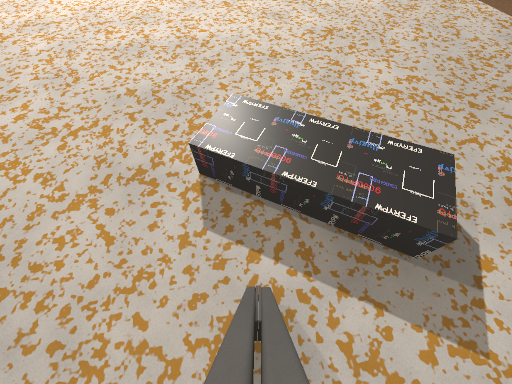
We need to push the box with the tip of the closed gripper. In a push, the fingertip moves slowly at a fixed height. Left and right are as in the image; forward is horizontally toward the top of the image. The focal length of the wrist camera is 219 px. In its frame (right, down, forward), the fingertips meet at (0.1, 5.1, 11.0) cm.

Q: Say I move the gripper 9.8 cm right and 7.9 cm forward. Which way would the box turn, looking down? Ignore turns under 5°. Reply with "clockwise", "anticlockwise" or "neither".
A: anticlockwise

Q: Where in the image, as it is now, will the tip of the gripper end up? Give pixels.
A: (398, 170)

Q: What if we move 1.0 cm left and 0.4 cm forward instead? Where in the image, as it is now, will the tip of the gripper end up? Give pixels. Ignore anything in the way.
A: (238, 285)

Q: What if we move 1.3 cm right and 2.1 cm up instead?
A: (290, 285)
